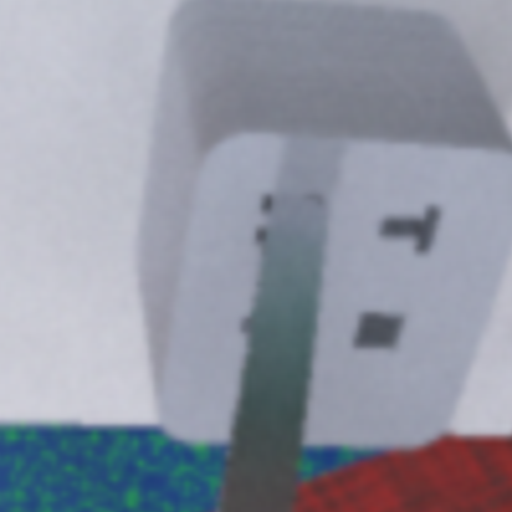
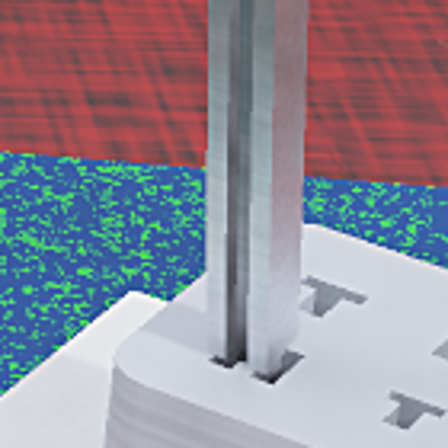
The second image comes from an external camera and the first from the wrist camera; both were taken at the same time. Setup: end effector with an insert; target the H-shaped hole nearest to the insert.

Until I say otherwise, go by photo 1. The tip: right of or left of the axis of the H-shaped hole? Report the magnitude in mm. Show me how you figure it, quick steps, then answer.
Tip at (296, 220), H-shaped hole at (288, 221)
Gap along the axis ≈ 1.1 mm
Pushed straight in, it lands at (295, 215)
Its miss has a component of 8.1 px right
Scale that way ≈ 7.86 px/mm
Offset = 8.1 / 7.86 = 1.0 mm
Answer: 1.0 mm right

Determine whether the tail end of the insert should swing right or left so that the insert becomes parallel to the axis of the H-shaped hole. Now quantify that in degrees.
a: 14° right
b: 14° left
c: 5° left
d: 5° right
a

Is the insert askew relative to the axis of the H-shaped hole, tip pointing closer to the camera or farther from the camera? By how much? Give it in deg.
5° farther

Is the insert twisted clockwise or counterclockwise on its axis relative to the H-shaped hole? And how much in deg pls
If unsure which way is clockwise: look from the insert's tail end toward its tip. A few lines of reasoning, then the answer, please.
Across its tip, its midline runs from (268, 214) to (325, 226)
Matched to the H-shaped hole, that would run from (268, 214) to (325, 226)
So it's rolled about 0°
Answer: 0°
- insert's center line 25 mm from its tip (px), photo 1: (279, 347)
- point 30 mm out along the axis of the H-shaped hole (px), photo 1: (333, 382)
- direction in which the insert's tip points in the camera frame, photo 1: [0.23, -0.69, 0.68]
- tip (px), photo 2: (252, 344)
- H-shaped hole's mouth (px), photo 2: (256, 358)
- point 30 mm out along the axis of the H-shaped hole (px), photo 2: (293, 105)
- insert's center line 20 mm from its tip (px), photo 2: (254, 201)
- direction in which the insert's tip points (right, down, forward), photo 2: [0.01, 0.75, 0.66]
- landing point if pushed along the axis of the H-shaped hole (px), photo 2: (251, 352)
